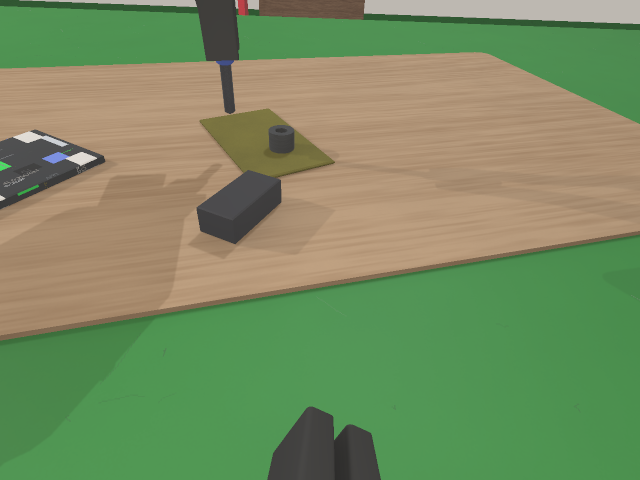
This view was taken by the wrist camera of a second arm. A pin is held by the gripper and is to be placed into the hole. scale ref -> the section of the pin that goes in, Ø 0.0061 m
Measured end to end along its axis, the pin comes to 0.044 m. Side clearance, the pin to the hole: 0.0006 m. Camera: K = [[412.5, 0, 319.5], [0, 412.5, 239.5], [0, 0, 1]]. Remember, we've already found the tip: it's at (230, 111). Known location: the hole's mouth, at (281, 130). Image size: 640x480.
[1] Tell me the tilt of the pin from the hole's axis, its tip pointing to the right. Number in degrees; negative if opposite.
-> -1

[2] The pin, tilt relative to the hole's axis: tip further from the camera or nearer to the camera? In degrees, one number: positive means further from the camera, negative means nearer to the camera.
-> +9

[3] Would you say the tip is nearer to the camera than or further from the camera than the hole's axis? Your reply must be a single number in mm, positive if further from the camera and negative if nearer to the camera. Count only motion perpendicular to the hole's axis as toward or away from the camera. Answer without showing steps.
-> -1.2
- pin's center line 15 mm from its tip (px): (227, 87)
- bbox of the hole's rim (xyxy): [275, 127, 287, 132]
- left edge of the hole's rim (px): (275, 130)
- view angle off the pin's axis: 60 deg
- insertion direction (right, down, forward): [-0.04, 0.79, 0.62]
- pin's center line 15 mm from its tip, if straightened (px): (227, 85)
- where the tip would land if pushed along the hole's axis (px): (232, 132)
